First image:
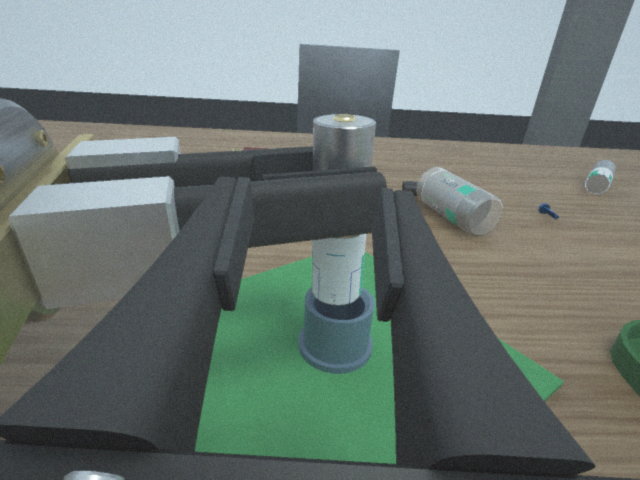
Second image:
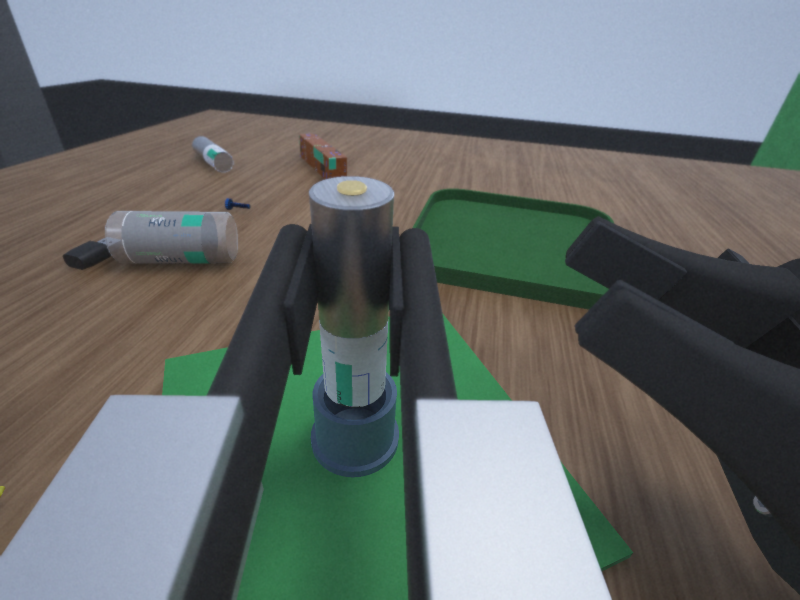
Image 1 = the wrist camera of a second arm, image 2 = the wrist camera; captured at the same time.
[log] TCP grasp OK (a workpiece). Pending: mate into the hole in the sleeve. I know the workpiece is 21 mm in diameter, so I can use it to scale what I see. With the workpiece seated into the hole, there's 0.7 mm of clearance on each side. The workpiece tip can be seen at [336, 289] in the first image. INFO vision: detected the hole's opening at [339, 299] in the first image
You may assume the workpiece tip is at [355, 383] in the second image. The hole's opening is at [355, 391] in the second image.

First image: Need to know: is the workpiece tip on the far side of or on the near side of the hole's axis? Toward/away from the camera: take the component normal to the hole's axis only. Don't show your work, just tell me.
near side
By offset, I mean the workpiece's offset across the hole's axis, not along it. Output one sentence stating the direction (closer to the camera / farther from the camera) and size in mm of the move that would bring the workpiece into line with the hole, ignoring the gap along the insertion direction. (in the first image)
Move it 0.8 mm farther from the camera.
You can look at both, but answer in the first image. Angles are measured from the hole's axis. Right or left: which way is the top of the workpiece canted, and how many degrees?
Left, 2.2 degrees
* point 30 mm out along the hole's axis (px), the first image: [345, 238]
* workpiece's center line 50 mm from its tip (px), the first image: [341, 176]
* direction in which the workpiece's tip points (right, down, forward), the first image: [-0.02, 0.88, 0.48]
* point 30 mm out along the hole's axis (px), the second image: [354, 324]
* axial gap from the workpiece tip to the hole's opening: 5.6 mm
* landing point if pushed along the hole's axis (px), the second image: [355, 395]
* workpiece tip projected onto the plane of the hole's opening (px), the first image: [335, 300]
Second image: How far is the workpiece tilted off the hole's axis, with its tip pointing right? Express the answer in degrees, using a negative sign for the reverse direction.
0.5
